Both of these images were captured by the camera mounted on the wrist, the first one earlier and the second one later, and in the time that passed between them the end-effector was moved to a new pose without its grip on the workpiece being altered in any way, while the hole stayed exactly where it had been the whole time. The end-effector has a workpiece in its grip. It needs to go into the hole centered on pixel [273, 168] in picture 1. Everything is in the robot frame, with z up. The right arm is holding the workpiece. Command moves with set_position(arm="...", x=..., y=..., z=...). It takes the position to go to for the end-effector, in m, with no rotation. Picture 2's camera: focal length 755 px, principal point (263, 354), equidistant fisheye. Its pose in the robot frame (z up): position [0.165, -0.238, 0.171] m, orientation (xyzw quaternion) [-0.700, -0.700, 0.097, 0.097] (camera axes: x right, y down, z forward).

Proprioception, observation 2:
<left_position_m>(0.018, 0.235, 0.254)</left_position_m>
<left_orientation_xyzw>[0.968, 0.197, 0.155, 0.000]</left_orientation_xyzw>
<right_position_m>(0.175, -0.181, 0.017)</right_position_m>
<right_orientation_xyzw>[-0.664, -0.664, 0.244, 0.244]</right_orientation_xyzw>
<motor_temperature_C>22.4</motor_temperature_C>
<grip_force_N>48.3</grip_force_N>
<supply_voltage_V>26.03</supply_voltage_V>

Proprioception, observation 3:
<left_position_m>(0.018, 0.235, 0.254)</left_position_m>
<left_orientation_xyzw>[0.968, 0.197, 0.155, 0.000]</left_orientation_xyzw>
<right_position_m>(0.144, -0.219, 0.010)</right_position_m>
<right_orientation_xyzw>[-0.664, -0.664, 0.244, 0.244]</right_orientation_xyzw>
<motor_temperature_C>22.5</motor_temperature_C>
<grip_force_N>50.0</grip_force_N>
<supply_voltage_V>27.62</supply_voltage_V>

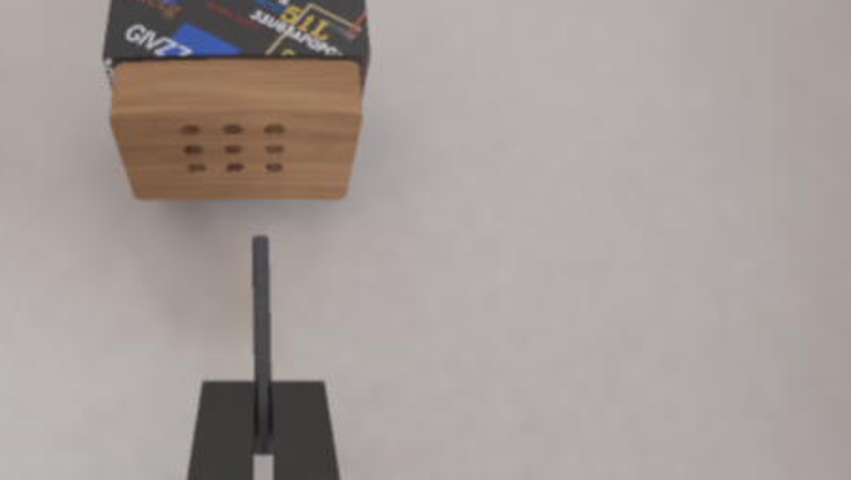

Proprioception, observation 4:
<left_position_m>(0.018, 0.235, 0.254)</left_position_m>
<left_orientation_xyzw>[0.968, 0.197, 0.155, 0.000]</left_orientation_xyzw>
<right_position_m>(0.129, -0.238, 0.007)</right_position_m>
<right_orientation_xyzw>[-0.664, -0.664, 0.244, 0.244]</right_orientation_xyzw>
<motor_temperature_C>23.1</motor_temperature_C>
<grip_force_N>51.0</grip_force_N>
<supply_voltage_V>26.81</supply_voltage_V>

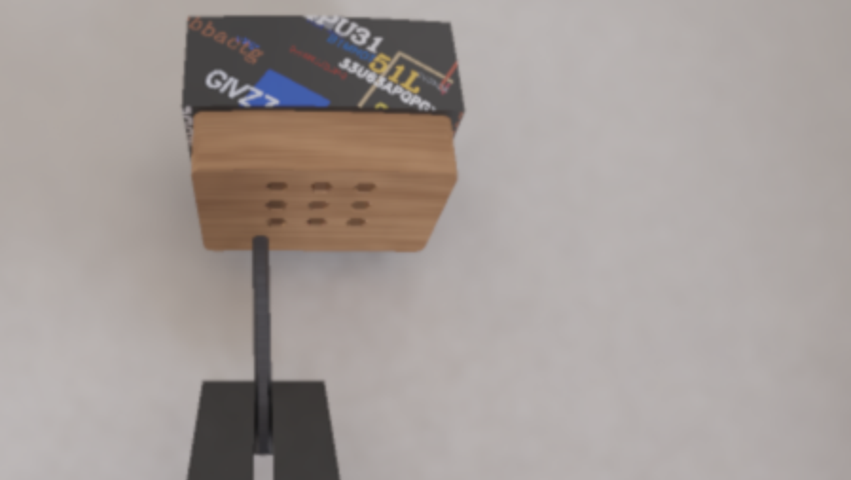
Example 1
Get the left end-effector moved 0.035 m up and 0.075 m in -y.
set_position(arm="left", x=0.018, y=0.160, z=0.289)
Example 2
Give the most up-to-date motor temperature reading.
23.1 C
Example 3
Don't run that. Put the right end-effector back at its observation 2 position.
set_position(arm="right", x=0.175, y=-0.181, z=0.017)
